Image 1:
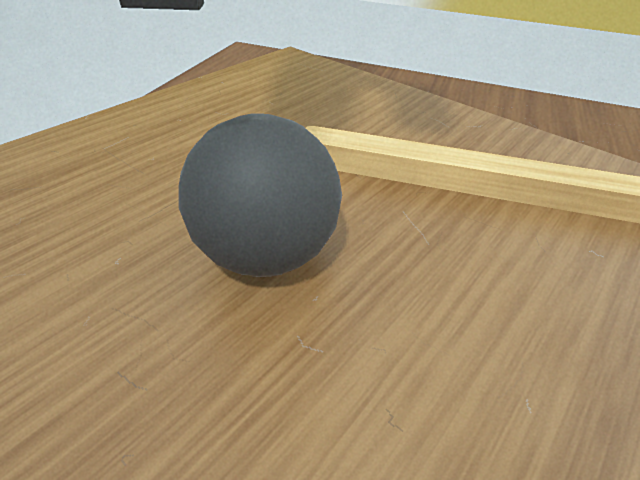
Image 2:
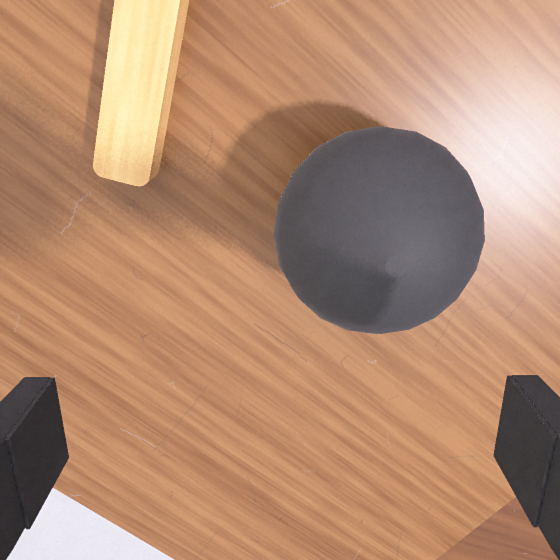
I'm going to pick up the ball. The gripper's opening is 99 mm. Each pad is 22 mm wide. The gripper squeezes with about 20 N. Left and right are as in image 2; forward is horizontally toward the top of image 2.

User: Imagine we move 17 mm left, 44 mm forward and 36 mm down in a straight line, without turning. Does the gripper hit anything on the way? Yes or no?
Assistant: No
